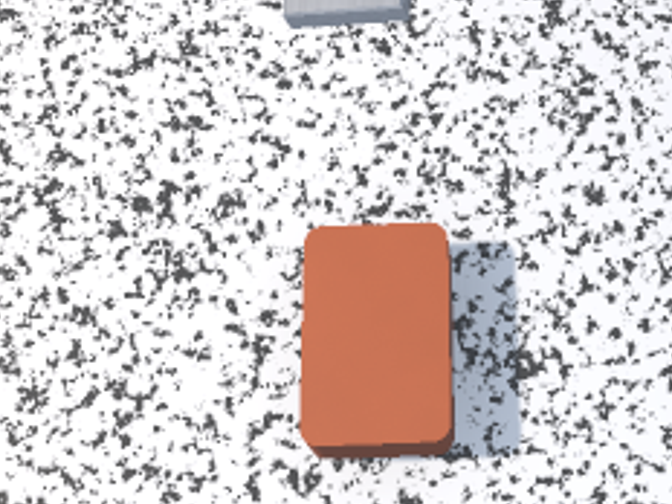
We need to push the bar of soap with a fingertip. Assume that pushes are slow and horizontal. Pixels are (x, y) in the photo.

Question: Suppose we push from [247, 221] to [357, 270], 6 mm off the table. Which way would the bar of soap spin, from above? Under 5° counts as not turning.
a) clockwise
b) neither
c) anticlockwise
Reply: a
